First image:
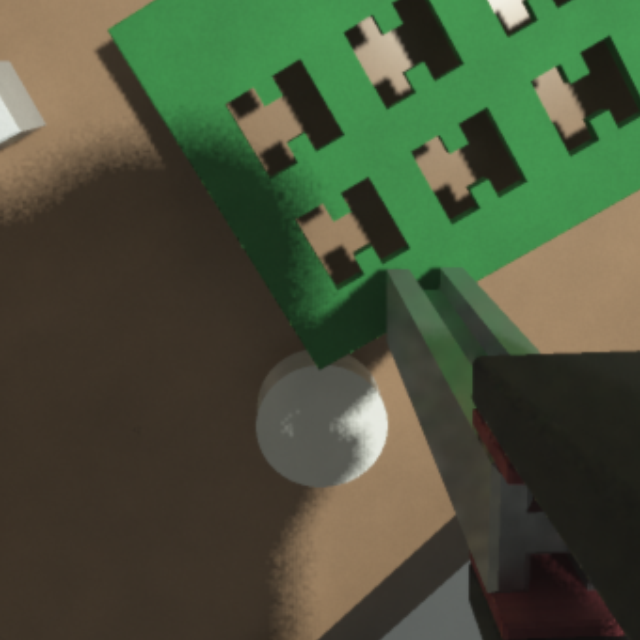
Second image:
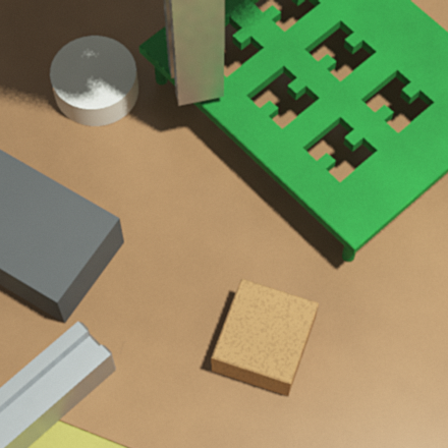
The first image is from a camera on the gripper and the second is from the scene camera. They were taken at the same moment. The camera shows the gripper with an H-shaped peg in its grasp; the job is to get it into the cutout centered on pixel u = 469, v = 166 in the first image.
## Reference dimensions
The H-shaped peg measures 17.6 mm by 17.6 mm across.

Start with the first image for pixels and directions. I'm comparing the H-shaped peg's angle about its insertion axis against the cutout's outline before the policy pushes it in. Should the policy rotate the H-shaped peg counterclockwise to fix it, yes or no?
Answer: Yes.

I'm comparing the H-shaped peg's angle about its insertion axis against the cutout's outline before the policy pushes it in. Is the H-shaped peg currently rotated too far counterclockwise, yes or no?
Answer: No.

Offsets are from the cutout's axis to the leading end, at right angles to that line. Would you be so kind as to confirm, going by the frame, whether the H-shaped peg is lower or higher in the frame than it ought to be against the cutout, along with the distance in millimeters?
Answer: Lower, 31.8 mm

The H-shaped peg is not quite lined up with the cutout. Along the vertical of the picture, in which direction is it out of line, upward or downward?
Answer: Downward

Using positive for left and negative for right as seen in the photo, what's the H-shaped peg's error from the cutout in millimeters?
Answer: +10.2 mm

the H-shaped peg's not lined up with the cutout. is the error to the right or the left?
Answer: to the left

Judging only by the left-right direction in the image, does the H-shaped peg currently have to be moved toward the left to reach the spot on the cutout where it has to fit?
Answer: No
